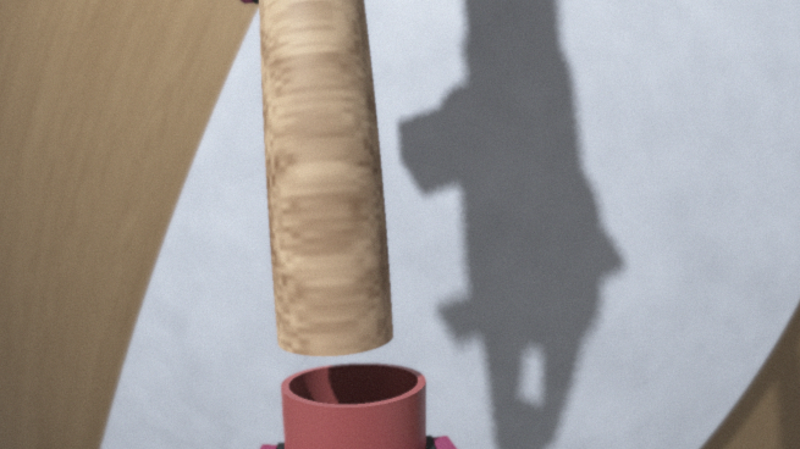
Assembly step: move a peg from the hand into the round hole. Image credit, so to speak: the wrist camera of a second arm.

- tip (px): [335, 338]
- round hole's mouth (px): [353, 382]
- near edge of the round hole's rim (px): [355, 404]
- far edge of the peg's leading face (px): [335, 325]
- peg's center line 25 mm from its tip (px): [328, 235]
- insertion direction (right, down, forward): [0.04, 0.98, -0.21]
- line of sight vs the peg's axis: 74°
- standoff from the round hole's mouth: 13.3 mm
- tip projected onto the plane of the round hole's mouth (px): [337, 390]
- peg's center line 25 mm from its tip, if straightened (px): [331, 235]
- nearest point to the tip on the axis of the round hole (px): [351, 332]
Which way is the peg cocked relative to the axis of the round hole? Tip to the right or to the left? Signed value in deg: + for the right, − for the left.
1
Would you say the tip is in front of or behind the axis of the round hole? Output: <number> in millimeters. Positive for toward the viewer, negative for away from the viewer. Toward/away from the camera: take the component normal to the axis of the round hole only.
6.4
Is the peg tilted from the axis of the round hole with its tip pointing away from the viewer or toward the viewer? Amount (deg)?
3° away
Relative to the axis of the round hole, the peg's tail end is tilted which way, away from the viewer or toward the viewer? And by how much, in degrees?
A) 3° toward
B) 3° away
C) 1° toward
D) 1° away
A
